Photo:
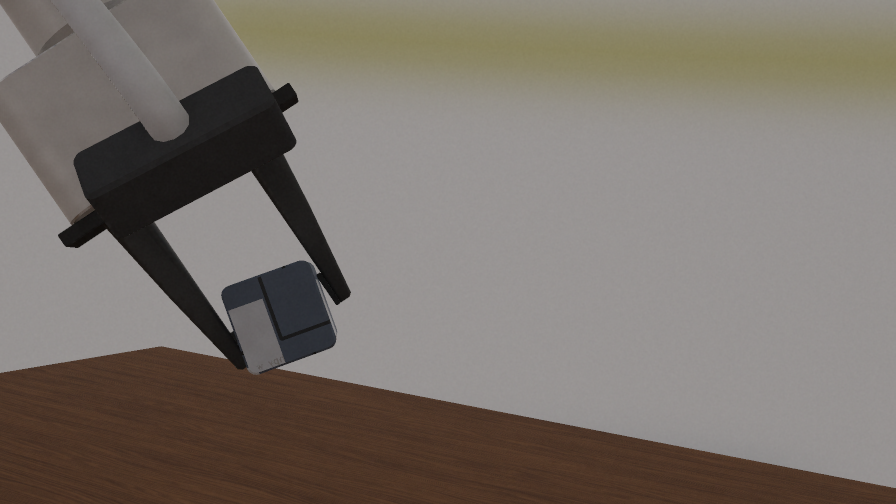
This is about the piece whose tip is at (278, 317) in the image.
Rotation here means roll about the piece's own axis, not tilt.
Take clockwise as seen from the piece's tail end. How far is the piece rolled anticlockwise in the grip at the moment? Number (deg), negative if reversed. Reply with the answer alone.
+14.5
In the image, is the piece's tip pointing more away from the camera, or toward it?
Toward
